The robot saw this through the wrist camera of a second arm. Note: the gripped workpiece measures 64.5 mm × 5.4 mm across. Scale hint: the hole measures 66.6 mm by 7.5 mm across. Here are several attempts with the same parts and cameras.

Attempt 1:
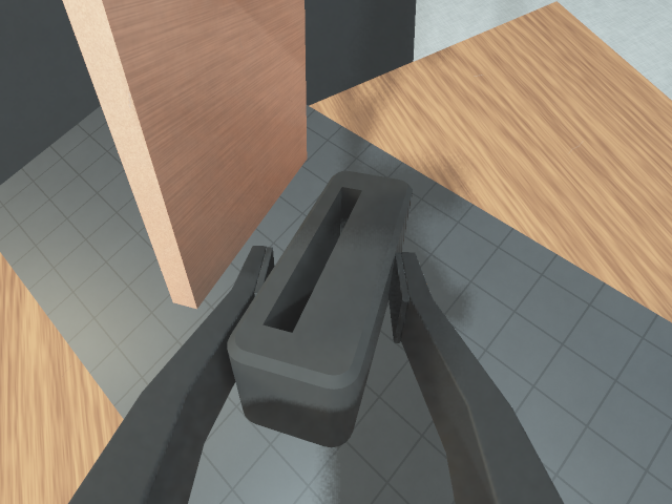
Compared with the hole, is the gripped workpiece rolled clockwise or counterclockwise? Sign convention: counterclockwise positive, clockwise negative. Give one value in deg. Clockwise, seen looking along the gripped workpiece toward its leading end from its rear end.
1

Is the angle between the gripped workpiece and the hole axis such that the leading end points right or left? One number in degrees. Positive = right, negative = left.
0

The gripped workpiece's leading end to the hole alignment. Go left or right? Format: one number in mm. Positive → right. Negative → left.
17.9

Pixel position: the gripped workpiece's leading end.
(255, 215)

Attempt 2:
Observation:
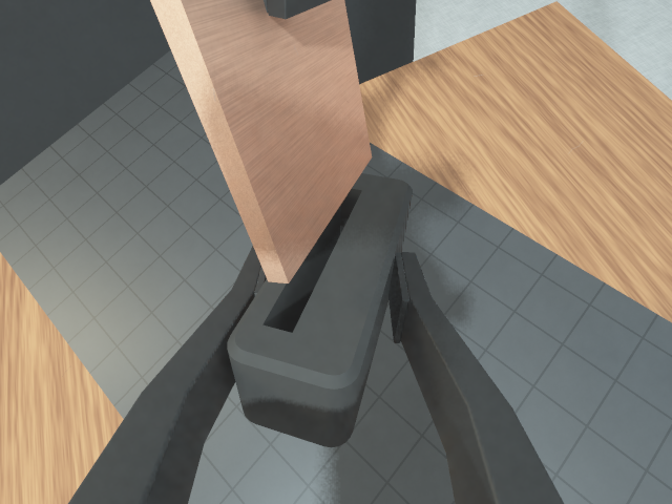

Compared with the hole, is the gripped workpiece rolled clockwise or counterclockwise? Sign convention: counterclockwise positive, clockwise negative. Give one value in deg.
-4

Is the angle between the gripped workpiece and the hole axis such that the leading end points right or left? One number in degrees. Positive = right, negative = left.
14

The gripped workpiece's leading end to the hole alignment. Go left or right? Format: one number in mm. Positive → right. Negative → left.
-2.2

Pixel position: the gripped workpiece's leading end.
(330, 207)

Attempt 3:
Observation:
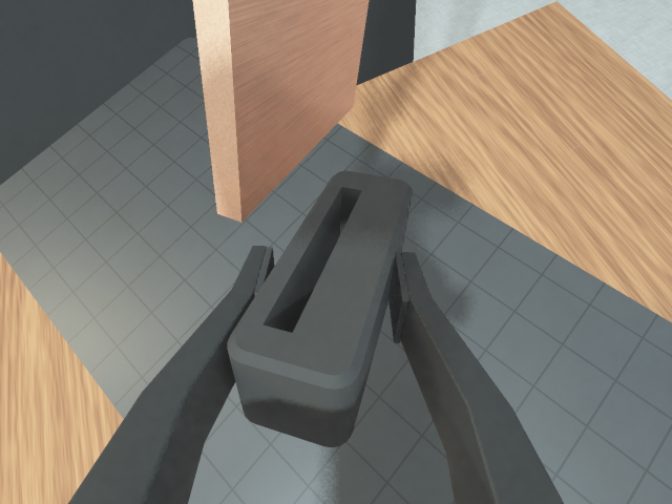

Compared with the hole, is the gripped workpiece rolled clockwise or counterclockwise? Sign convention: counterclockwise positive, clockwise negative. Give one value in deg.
-4

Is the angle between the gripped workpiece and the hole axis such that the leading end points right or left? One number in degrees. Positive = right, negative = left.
-5

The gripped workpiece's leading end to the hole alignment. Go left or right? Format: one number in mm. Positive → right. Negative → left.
5.6

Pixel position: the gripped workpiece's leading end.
(300, 148)

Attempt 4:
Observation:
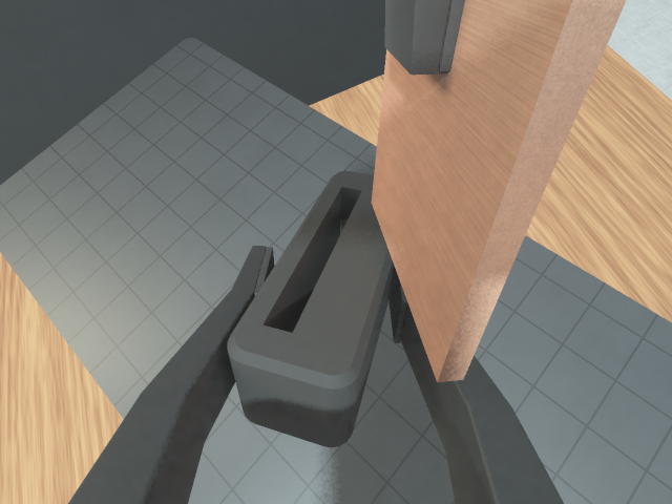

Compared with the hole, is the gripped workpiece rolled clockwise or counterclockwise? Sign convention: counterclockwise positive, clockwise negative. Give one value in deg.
24

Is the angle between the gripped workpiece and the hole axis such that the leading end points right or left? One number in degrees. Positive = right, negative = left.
0

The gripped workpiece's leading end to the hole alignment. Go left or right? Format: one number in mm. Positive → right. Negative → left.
-23.6

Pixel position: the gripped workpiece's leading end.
(406, 270)

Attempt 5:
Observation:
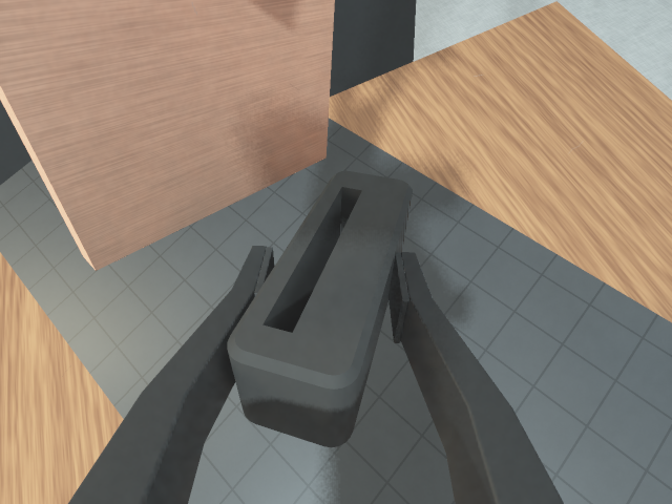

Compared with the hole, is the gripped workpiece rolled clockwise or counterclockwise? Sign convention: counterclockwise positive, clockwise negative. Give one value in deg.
-25

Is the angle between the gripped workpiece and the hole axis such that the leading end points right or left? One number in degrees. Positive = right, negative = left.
-2

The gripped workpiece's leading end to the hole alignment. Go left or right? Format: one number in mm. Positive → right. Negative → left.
24.2

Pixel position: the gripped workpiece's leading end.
(226, 199)
